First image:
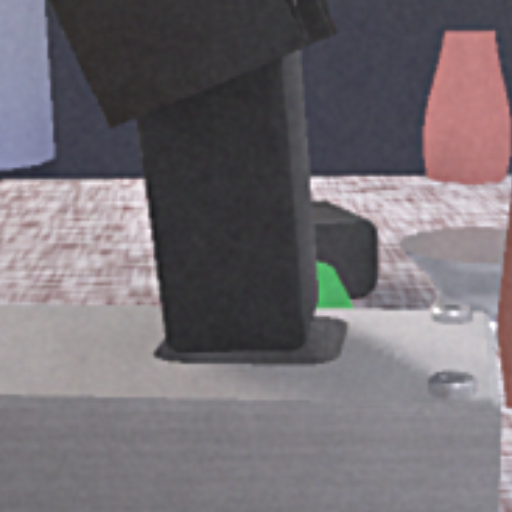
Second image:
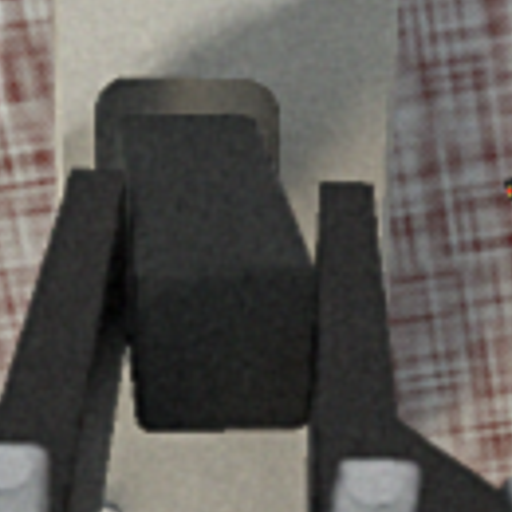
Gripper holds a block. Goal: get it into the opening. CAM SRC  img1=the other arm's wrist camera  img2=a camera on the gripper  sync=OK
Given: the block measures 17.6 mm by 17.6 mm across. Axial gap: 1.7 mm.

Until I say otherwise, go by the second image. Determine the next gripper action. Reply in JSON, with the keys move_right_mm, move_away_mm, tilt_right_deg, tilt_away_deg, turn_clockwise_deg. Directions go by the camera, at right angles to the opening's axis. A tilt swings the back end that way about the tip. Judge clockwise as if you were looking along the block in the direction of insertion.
{"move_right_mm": -0.3, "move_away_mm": -1.1, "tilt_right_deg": -9, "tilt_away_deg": -1, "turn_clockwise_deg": -2}
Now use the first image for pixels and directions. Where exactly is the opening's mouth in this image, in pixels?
[255, 337]
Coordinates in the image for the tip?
[246, 325]
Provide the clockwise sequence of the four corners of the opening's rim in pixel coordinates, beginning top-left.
[183, 313], [351, 316], [337, 366], [145, 362]
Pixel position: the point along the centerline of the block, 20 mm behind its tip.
[230, 175]
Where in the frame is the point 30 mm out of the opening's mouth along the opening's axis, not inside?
[249, 102]
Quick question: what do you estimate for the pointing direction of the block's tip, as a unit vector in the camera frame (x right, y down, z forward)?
[0.04, 0.90, 0.43]
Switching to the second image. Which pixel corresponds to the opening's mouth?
[187, 167]
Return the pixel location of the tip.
[186, 179]
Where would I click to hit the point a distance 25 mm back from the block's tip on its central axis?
[203, 251]
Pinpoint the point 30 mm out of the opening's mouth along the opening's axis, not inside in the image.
[167, 240]
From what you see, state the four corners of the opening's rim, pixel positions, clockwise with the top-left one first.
[93, 75], [281, 79], [277, 256], [95, 252]
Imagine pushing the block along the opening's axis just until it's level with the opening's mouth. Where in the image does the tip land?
[187, 176]
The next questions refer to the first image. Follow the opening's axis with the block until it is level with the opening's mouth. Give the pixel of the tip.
[246, 337]
